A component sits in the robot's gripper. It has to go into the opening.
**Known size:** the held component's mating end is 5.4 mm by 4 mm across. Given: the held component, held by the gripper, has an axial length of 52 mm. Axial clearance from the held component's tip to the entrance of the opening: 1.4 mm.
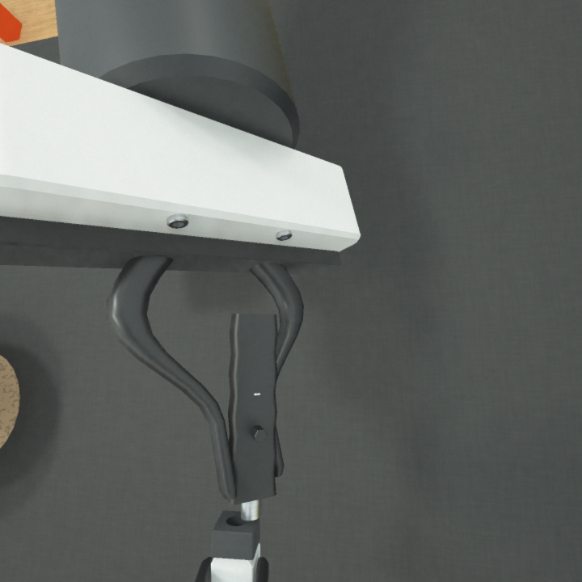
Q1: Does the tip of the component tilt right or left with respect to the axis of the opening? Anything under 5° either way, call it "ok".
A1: ok

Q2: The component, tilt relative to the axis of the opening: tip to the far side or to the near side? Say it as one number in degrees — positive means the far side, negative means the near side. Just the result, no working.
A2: -2

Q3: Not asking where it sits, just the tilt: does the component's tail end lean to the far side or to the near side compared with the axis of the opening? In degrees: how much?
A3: Far side, 2°

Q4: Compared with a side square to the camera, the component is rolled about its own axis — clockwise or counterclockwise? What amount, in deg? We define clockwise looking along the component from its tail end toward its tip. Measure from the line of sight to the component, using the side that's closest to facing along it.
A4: Counterclockwise, 18°

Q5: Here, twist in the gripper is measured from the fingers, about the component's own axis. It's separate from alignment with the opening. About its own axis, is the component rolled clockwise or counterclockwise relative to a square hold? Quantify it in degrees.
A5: Clockwise, 19°

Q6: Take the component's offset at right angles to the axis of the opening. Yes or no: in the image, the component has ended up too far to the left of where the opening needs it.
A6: No

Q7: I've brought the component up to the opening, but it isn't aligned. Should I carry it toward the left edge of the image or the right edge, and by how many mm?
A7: The left edge, 4 mm

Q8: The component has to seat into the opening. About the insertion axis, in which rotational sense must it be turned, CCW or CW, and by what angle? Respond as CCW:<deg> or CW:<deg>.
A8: CW:30

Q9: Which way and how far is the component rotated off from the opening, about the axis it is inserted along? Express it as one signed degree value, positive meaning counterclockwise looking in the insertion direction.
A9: +30°
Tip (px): (251, 516)
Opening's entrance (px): (236, 521)
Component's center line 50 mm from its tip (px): (253, 321)
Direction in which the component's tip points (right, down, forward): [-0.01, 1.00, -0.07]
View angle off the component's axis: 62°
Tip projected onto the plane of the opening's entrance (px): (251, 521)
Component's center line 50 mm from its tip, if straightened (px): (252, 322)
